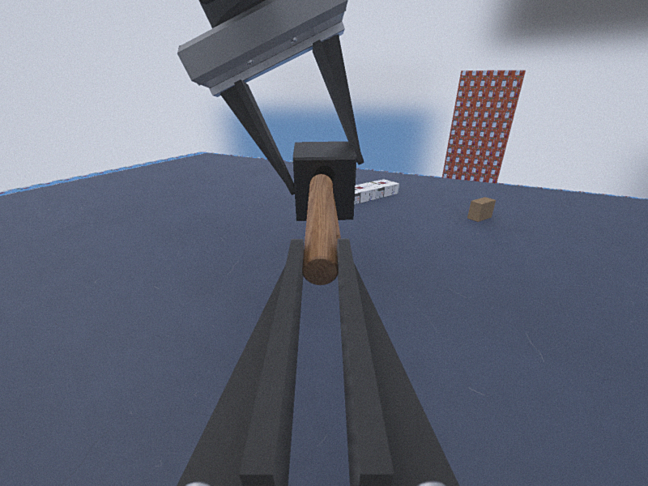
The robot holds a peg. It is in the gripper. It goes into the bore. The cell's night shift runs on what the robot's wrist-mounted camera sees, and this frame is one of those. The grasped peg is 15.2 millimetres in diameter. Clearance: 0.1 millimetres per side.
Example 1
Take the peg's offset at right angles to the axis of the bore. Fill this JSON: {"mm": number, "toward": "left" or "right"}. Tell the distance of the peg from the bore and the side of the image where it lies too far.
{"mm": 3.1, "toward": "left"}
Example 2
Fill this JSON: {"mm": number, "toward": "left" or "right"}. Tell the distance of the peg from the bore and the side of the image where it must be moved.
{"mm": 3.1, "toward": "right"}
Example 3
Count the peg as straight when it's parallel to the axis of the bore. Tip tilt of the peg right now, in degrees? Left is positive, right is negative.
-2.1°
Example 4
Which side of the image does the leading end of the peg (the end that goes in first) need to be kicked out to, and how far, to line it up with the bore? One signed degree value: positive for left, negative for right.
2.1°
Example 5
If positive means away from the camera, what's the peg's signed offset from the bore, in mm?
-3.4 mm
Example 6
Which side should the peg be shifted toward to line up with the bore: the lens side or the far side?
the far side
